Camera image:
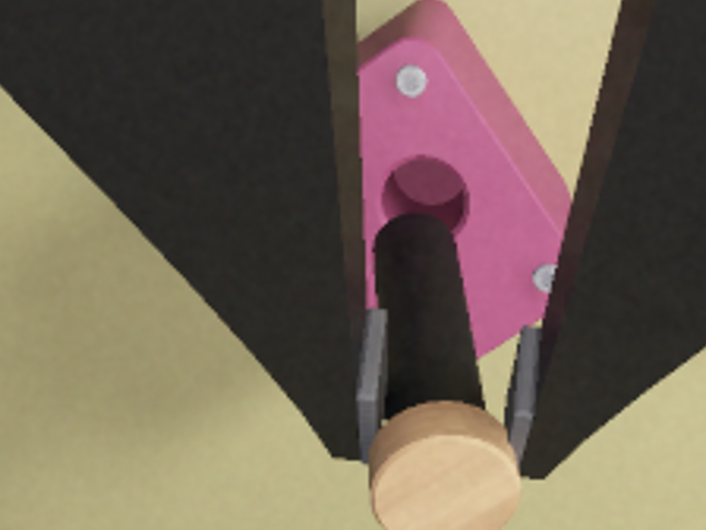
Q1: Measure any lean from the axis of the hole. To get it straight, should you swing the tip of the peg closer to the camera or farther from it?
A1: farther
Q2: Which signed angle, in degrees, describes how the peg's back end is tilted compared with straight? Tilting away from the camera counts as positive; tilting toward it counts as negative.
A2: +10°
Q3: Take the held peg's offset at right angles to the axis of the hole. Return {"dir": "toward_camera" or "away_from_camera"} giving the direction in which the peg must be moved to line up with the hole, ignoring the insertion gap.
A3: {"dir": "toward_camera"}
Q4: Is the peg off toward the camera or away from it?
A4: away
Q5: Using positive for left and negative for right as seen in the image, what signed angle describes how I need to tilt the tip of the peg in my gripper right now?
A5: -10°
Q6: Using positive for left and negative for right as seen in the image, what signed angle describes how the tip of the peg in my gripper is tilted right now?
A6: 10°
